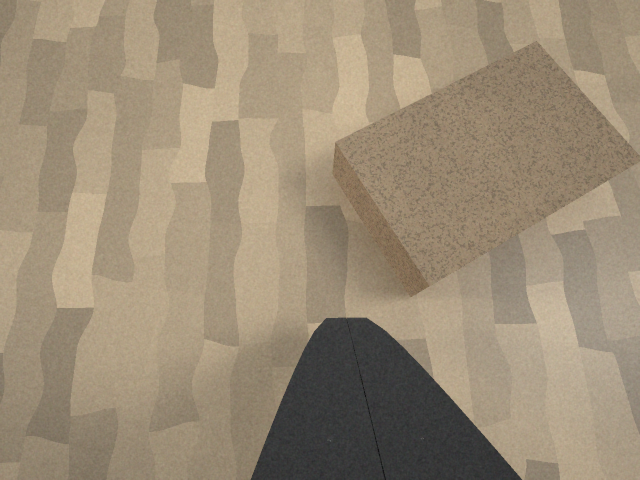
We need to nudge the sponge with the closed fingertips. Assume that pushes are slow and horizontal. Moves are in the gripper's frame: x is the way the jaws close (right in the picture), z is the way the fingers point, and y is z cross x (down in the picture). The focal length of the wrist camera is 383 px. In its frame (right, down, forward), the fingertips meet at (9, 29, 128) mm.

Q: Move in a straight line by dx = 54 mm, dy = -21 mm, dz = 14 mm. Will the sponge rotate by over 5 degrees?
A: Yes.

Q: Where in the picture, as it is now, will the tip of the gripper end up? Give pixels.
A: (495, 251)

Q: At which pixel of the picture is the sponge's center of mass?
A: (474, 167)

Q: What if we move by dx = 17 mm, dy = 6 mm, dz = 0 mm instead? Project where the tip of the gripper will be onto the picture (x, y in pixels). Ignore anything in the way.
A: (396, 339)
